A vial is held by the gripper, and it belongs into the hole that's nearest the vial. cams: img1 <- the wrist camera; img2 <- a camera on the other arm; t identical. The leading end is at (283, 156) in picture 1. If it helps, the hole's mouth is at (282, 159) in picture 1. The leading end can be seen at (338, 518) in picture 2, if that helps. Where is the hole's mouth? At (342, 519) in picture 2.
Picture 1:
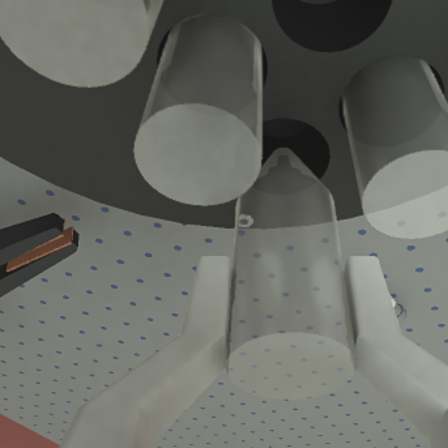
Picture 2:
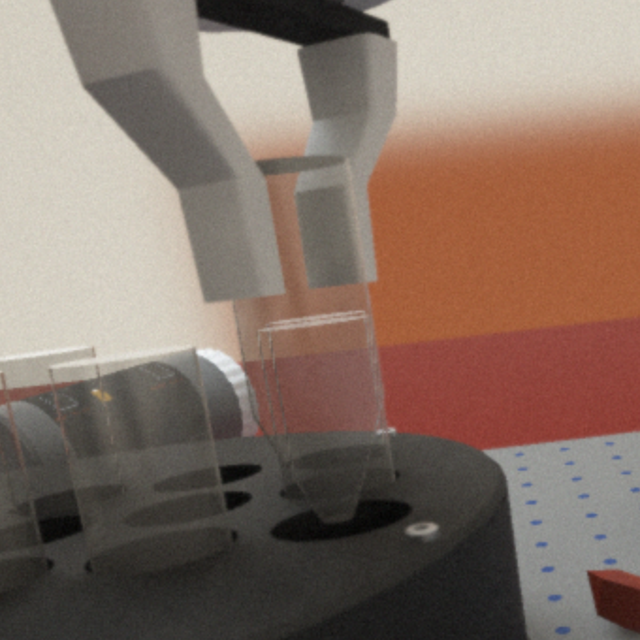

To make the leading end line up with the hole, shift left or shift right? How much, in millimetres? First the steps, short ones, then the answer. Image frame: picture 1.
Leading end at (283, 156), hole at (282, 159)
Gap along the axis ≈ 0.2 mm
Pushed straight in, it lands at (283, 156)
Its miss has a component of 1.0 px right
Scale that way ≈ 3.01 px/mm
Offset = 1.0 / 3.01 = 0.3 mm
Final answer: 0.3 mm left
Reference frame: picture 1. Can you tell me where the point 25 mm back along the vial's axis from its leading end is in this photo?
(285, 207)
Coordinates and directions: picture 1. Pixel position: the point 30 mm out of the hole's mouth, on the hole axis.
(284, 222)
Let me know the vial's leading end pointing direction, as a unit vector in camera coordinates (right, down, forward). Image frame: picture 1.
[0.00, -0.69, 0.72]
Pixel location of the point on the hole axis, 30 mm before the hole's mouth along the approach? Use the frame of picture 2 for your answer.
(320, 388)
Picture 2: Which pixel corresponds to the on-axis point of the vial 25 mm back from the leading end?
(320, 410)
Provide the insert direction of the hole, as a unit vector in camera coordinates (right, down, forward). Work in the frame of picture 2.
[0.12, 0.98, 0.18]
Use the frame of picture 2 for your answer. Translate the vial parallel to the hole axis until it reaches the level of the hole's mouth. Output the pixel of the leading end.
(338, 519)
